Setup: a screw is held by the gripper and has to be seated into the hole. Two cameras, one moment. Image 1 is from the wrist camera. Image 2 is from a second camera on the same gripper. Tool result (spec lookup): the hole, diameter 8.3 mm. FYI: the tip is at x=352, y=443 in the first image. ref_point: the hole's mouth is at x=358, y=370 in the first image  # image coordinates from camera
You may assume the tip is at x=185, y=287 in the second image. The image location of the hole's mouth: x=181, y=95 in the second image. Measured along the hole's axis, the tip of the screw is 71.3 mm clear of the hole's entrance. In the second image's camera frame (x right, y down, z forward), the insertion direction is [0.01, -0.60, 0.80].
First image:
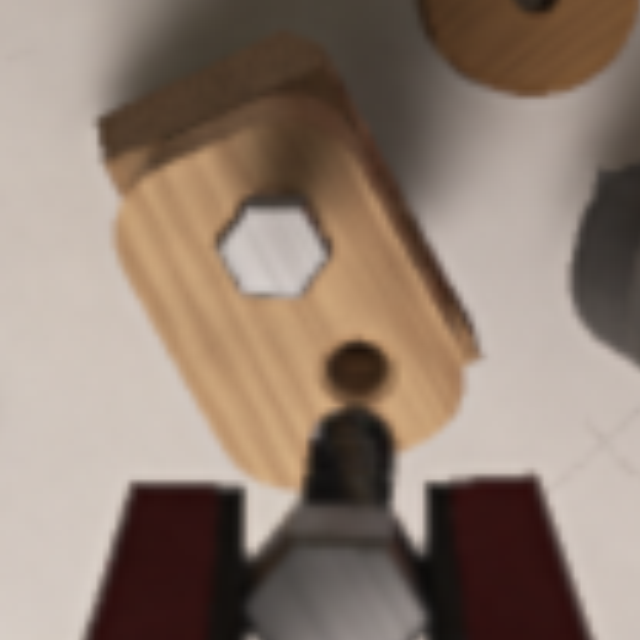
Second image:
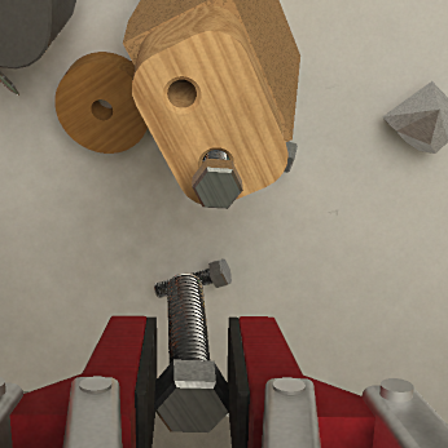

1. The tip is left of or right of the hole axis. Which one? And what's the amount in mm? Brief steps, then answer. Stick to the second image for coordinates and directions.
Tip at x=185, y=287, hole at x=181, y=95
Gap along the axis ≈ 71.3 mm
Pushed straight in, it lands at x=187, y=147
Its miss has a component of 7.3 px right
Scale that way ≈ 3.5 px/mm
Offset = 7.3 / 3.5 = 2.1 mm
Final answer: Right, 2.1 mm
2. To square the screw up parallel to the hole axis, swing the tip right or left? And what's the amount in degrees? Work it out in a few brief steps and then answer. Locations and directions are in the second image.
Tip at x=185, y=287
30 mm back along its center line: x=190, y=379
If it were straight, that would be at x=183, y=379
The difference has a component of 7.5 px right
At about 5.41 px/mm, that's 7.5 / 5.41 = 1.4 mm
Its back end leans asin(1.4 / 30) = 3° that way, so its tip points left
Final answer: Right, 3°
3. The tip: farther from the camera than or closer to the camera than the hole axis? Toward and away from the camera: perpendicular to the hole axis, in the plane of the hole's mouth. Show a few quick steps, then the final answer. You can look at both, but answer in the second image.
The second image: tip at x=185, y=287, hole at x=181, y=95
The first image: tip at x=352, y=443, hole at x=358, y=370
Let g be the gap along the axis, d the offset away from the second image's camera, and s the offset to the right in the second image
s ≈ 2.1 mm
In the second image it looks 39.8 mm out along the axis: 0.35 g + 0.94 d - 0.01 s = 39.8
In the first image it looks 6.9 mm out along the axis: 0.31 g - 0.95 d - 0.07 s = 6.9
Solving: g = 71.3 mm, d = 15.8 mm
Final answer: Farther
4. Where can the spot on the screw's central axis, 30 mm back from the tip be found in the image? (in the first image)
x=339, y=570
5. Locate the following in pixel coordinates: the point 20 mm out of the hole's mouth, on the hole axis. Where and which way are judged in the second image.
x=180, y=124
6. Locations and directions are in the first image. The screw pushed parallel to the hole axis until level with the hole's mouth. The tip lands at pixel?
x=343, y=261
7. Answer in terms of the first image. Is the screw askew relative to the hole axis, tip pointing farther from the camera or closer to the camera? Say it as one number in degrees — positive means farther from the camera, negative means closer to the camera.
0
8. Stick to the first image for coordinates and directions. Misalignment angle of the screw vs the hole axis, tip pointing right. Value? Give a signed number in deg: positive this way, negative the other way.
3
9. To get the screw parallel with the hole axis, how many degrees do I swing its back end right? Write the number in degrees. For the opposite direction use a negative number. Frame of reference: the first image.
3
